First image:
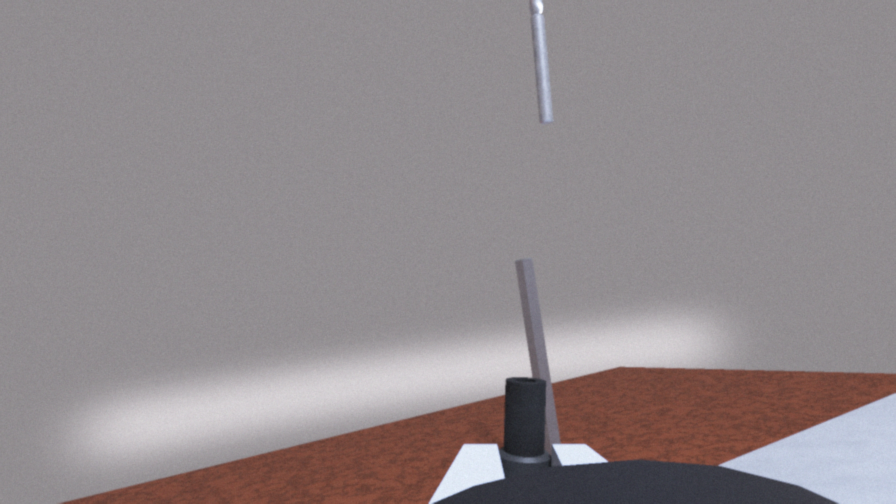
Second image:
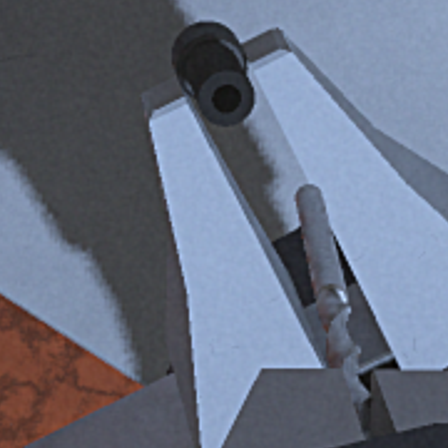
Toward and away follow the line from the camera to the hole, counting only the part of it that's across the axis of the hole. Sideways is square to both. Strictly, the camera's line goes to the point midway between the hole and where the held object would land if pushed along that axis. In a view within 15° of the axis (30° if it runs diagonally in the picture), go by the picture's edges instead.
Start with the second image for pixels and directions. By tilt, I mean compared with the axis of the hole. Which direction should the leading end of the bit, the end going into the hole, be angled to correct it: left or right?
left

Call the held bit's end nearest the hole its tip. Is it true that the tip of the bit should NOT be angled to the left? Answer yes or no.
no

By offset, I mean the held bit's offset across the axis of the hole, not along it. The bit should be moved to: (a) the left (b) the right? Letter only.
a

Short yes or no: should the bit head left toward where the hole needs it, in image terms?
Yes

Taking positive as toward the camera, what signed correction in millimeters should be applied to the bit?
-6.3 mm
